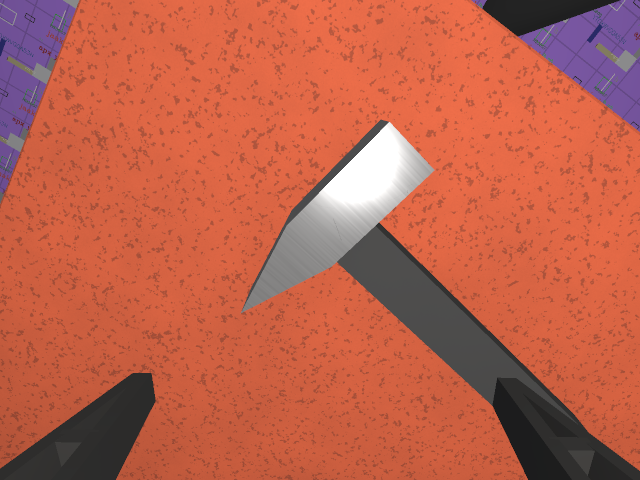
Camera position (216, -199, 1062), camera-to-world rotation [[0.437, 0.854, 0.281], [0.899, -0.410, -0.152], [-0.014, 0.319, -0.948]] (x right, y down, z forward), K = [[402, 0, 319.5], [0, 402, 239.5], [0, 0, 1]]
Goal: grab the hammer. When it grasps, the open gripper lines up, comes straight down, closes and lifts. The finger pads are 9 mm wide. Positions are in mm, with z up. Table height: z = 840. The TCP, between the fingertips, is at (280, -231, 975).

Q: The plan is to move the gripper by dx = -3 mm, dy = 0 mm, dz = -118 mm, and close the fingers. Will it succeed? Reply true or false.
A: false
